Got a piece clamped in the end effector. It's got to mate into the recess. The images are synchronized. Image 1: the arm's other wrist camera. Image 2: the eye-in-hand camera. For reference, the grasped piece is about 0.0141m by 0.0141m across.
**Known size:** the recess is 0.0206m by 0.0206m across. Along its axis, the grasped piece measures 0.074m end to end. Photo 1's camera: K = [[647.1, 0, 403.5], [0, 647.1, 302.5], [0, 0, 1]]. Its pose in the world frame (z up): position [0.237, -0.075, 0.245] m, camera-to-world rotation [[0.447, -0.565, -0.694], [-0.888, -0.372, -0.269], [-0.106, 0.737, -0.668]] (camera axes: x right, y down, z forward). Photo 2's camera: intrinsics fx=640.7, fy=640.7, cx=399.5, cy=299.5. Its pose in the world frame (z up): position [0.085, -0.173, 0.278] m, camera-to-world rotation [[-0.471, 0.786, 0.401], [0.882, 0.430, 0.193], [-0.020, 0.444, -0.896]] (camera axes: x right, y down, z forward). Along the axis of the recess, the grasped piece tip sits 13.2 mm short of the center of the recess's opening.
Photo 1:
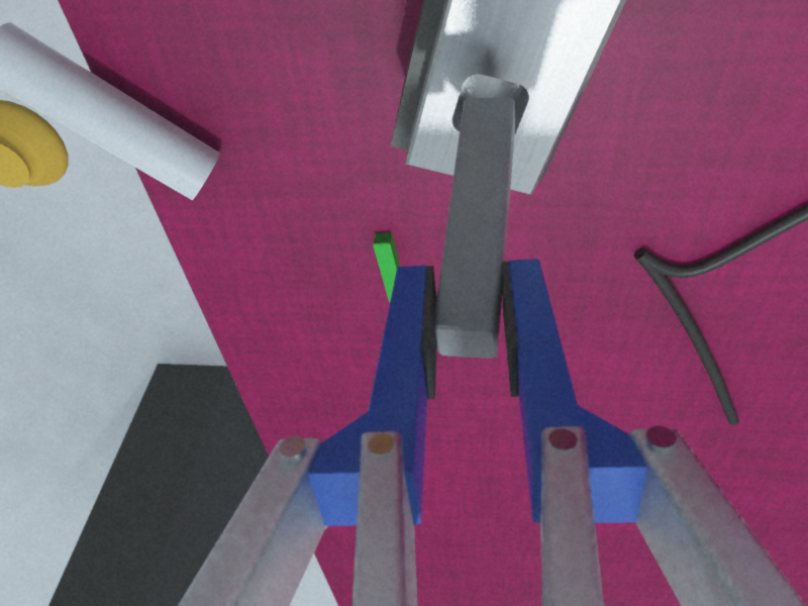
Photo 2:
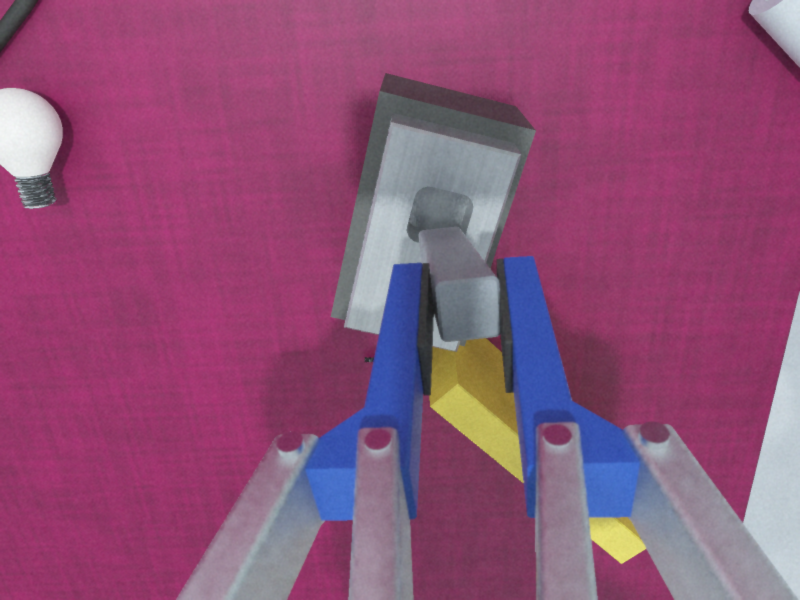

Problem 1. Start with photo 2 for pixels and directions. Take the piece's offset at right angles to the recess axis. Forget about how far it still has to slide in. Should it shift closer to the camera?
Yes
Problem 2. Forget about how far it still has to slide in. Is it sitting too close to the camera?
No
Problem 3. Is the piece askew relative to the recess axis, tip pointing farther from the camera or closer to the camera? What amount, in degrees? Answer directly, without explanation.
11 deg farther
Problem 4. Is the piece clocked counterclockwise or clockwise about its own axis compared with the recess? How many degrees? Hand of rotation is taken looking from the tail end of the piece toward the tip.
20 deg counterclockwise
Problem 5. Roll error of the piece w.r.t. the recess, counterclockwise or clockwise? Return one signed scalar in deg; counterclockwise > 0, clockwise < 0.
20
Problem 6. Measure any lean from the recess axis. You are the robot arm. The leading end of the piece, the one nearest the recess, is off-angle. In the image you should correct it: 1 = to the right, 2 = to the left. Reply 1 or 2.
1
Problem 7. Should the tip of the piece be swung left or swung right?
It should be swung right.
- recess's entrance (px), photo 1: [489, 109]
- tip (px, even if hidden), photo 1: [489, 115]
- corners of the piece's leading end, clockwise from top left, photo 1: [465, 98], [512, 97], [512, 132], [469, 132]
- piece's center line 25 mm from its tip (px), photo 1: [482, 182]
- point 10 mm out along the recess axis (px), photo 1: [489, 127]
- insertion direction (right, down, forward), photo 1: [0.11, -0.74, 0.67]
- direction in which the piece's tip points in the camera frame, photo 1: [0.14, -0.85, 0.51]
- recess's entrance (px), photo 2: [439, 218]
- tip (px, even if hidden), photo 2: [441, 249]
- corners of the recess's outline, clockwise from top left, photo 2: [418, 183], [476, 197], [460, 252], [403, 239]
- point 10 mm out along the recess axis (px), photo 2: [440, 228]
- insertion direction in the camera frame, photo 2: [0.02, -0.44, 0.90]
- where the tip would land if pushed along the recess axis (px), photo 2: [439, 234]
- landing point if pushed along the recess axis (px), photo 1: [490, 91]
